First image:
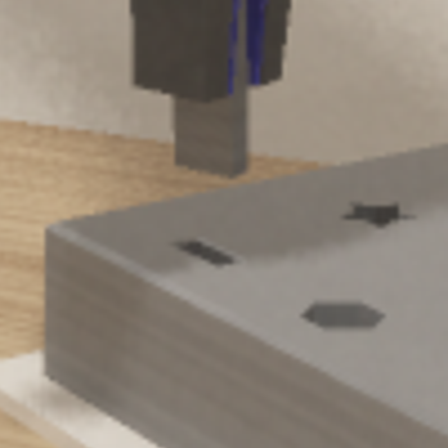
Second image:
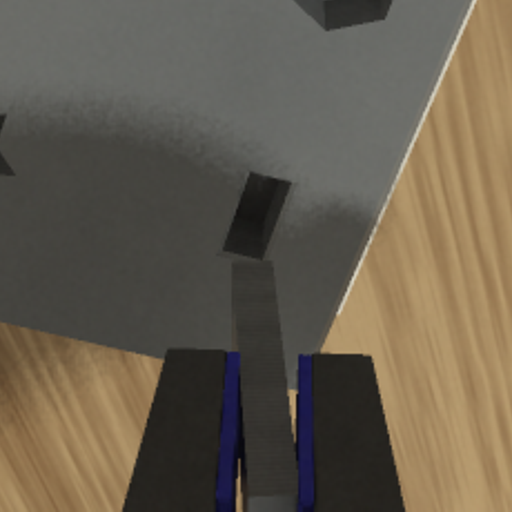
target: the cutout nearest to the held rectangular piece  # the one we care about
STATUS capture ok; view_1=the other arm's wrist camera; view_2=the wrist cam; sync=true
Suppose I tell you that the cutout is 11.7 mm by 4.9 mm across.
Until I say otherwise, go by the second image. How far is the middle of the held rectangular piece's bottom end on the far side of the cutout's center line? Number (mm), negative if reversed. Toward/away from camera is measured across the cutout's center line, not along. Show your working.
The second image: tip at (251, 301), cutout at (256, 219)
The first image: tip at (212, 168), cutout at (207, 251)
Let g be the gap along the axis, d the offset away from the second image's camera, and s the offset to the right in the second image
s ≈ -0.2 mm
In the second image it looks 8.2 mm out along the axis: 0.63 g + 0.78 d = 8.2
In the first image it looks 12.2 mm out along the axis: 0.94 g + 0.2 d - 0.26 s = 12.2
Solving: g = 12.9 mm, d = 0.1 mm
So: 0.1
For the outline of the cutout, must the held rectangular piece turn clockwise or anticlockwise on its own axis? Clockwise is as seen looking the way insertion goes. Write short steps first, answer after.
Across its tip, its midline runs from (231, 302) to (271, 300)
Matched to the cutout, that would run from (232, 298) to (270, 304)
So it's rolled about 15° anticlockwise
So: clockwise
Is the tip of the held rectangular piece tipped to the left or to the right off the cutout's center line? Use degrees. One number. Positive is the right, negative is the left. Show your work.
Tip at (251, 301)
20 mm back along its center line: (266, 473)
If it were straight, that would be at (244, 469)
The difference has a component of 23.0 px to the right
At about 11.7 px/mm, that's 23.0 / 11.7 = 2.0 mm
Its back end leans asin(2.0 / 20) = 6° that way, so its tip points to the left
So: -6
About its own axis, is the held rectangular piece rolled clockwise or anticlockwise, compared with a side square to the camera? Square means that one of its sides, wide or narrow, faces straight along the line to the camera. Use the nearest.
clockwise
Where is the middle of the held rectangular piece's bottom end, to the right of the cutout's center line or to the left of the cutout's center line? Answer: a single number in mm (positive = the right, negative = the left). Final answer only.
-0.2
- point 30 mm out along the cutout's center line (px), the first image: (218, 52)
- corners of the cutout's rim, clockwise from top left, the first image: (172, 243), (197, 237), (244, 259), (218, 265)
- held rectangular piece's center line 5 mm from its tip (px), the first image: (211, 135)
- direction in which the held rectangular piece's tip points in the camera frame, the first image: [0.09, 0.84, 0.54]
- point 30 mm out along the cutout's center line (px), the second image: (247, 440)
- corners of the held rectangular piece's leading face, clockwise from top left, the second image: (231, 262), (272, 260), (269, 339), (231, 341)
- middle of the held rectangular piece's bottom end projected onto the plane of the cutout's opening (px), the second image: (254, 221)
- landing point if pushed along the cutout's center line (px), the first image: (207, 250)
